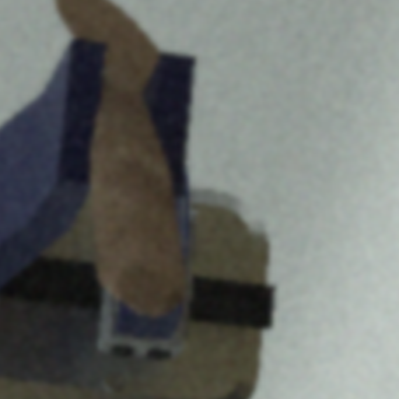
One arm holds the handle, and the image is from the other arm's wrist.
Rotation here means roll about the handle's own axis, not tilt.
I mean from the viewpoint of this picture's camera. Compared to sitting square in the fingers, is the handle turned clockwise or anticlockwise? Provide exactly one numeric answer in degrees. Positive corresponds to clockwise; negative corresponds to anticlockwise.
30
